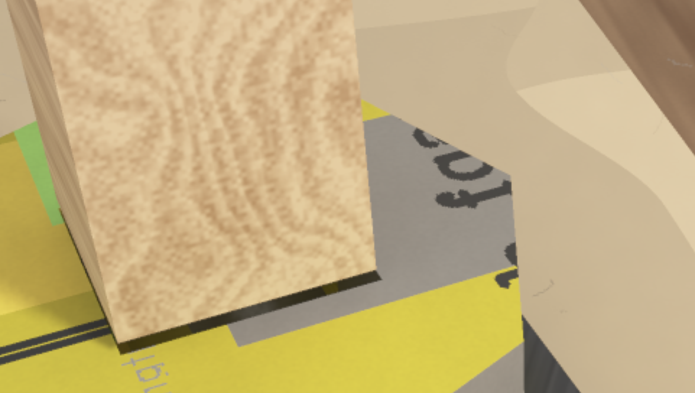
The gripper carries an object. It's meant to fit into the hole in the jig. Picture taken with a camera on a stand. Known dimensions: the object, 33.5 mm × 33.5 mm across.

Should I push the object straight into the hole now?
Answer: Yes. It's lined up and straight, so slide it straight in.

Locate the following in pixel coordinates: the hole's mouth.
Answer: (215, 243)

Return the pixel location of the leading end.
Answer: (212, 233)

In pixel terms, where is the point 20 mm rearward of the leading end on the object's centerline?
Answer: (189, 104)

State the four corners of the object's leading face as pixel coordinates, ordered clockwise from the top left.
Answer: (56, 199), (291, 141), (376, 269), (117, 343)

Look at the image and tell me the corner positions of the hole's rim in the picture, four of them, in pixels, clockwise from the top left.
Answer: (58, 208), (296, 148), (382, 279), (120, 355)

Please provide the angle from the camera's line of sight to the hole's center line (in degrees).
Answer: 54

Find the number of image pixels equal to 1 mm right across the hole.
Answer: 7.6

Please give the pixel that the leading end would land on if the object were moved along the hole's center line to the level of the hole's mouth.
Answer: (214, 244)

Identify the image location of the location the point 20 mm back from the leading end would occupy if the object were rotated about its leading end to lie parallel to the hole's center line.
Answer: (189, 104)
